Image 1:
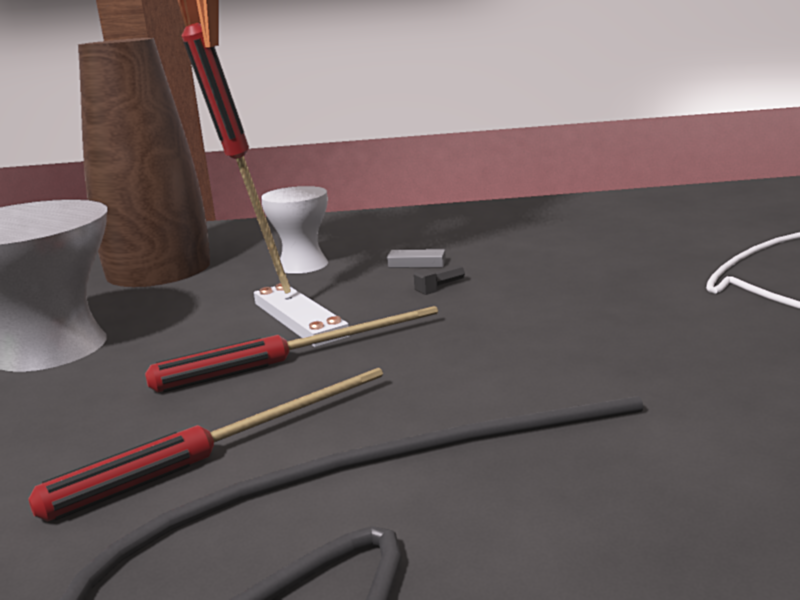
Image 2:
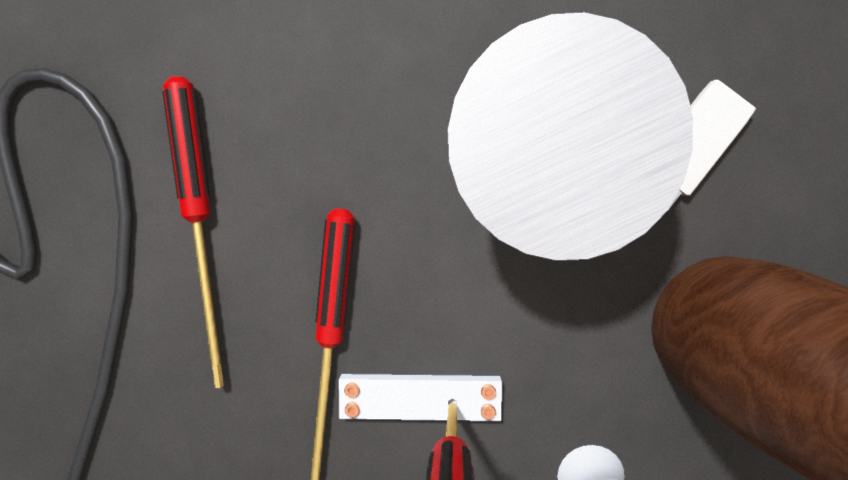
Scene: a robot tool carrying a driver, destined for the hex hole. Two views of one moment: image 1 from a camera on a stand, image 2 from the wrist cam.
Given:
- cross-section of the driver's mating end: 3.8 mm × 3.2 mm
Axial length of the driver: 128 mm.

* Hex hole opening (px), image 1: [288, 298]
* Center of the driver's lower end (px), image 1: [288, 292]
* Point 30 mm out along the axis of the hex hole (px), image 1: [280, 239]
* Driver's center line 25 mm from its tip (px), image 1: [271, 246]
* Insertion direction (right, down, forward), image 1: [0.07, 0.93, 0.36]
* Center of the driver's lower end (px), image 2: [452, 406]
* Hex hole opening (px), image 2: [452, 403]
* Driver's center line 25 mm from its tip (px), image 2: [452, 419]
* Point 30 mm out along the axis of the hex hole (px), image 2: [454, 436]
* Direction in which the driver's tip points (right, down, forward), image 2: [0.06, 0.10, 0.99]
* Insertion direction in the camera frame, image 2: [0.03, -0.12, 0.99]
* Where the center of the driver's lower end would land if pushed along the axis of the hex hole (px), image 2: [452, 403]
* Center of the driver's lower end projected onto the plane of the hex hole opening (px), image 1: [288, 298]
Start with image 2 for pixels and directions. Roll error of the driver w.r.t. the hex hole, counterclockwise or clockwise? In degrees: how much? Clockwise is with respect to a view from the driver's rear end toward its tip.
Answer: Unclear from this view: somewhere between 3 degrees clockwise and 25 degrees counterclockwise. I'd look again from closer, or from another side.
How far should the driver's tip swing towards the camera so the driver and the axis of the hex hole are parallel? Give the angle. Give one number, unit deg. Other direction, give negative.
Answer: +13
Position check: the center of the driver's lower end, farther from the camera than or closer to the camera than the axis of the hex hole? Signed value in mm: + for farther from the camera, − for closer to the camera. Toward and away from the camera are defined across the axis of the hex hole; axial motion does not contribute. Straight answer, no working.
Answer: +0.2
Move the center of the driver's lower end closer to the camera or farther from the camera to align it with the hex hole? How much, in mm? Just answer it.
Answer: 0.2 mm closer
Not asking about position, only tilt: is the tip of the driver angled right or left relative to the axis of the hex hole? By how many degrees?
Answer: 1 degree right
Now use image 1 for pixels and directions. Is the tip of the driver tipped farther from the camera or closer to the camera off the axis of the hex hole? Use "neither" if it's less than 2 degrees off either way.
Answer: Farther
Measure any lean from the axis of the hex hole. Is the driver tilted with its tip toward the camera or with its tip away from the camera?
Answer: It's tilted 6° with its tip away from the camera.
